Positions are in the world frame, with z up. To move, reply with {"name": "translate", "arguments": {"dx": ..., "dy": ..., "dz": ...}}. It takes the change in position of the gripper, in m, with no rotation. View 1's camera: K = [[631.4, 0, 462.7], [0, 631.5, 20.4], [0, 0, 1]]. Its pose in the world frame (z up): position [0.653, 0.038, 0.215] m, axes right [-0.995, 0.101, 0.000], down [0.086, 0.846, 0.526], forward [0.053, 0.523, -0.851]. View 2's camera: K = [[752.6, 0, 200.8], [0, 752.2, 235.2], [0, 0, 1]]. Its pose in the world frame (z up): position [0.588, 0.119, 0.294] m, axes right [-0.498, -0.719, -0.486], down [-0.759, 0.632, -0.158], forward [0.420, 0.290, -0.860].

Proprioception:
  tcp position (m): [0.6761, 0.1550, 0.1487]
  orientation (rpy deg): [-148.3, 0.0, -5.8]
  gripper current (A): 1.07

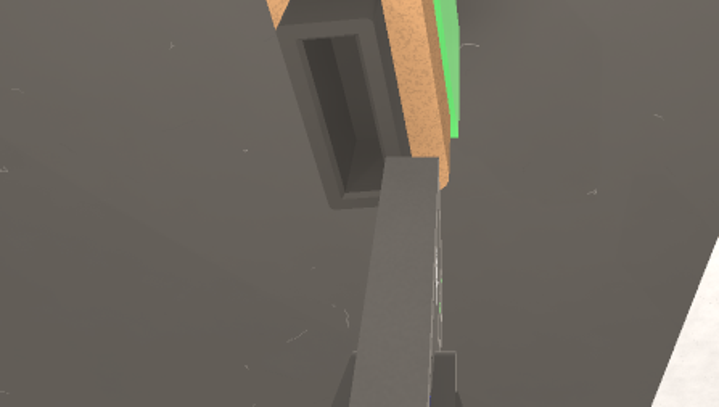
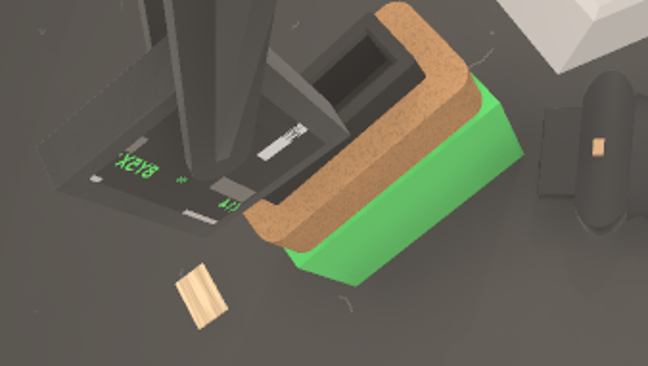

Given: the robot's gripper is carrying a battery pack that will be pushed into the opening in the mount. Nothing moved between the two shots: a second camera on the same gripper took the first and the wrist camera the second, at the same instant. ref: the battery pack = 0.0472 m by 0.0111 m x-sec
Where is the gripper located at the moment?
[0.6761, 0.1550, 0.1487]
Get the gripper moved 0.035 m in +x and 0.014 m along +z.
{"name": "translate", "arguments": {"dx": 0.0350, "dy": 0.0000, "dz": 0.0140}}
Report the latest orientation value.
[-148.3, 0.0, -5.8]
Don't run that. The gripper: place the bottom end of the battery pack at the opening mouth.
{"name": "translate", "arguments": {"dx": 0.0147, "dy": -0.0188, "dz": -0.0174}}
